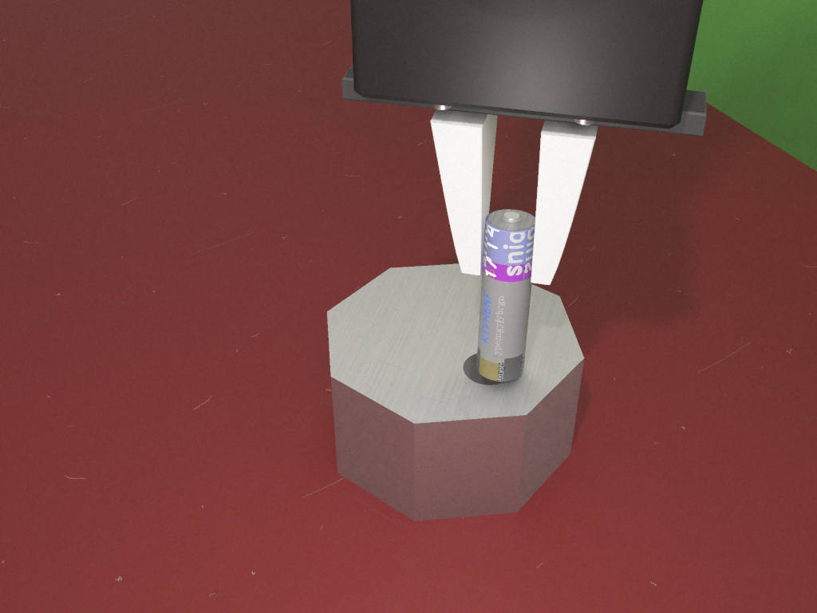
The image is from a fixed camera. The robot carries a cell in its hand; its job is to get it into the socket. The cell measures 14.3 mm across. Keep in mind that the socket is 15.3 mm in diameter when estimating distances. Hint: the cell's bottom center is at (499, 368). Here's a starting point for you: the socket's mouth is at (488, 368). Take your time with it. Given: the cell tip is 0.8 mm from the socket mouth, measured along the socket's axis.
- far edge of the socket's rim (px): (489, 352)
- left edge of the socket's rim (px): (463, 366)
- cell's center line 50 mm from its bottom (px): (511, 219)
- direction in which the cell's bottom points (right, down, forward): [-0.01, 0.85, 0.52]
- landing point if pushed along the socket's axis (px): (499, 370)
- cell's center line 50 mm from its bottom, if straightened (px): (510, 228)

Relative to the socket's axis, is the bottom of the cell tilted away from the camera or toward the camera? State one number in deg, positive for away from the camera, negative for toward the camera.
-6

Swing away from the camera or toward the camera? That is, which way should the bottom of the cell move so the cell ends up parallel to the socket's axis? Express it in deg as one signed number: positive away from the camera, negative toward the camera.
6

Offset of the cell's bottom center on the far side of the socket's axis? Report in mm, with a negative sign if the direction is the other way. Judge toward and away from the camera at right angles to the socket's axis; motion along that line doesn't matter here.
-0.7

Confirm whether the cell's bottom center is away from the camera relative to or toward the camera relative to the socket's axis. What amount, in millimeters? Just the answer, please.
toward, 0.7 mm
